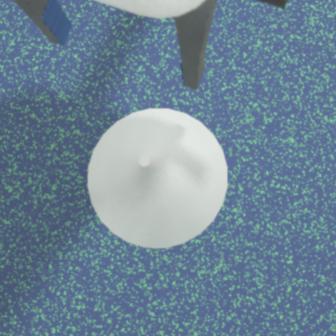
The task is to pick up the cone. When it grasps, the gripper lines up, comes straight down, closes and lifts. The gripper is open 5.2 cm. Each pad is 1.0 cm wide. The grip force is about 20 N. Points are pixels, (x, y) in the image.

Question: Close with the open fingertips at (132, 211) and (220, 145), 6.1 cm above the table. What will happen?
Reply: A finger catches its edge, and pushes it aside.
